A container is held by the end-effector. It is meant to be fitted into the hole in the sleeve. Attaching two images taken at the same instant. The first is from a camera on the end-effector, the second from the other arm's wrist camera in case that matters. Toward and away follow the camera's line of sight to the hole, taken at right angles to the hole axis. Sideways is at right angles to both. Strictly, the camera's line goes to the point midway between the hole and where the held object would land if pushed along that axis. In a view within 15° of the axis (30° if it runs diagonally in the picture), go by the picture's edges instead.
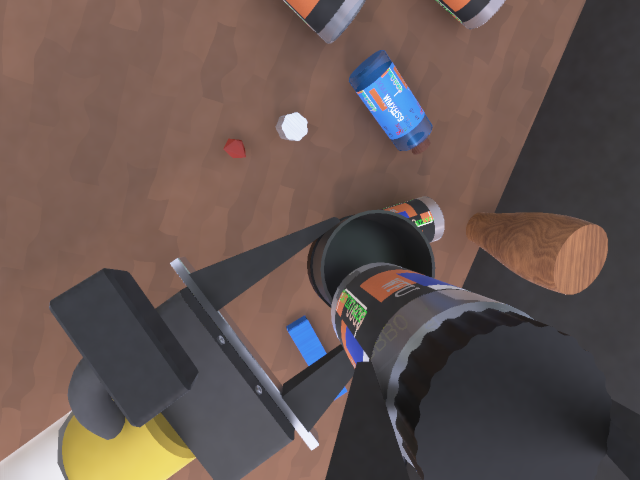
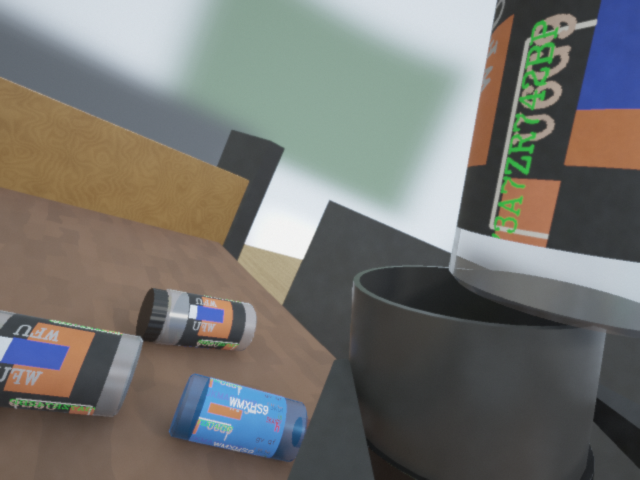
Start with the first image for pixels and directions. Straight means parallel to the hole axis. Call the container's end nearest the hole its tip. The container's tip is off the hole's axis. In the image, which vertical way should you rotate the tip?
Down
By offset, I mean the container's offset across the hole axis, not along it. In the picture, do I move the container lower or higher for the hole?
Move it higher in the picture.
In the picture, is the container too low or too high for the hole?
It's too low in the picture.
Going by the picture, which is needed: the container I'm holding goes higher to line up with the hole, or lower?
higher
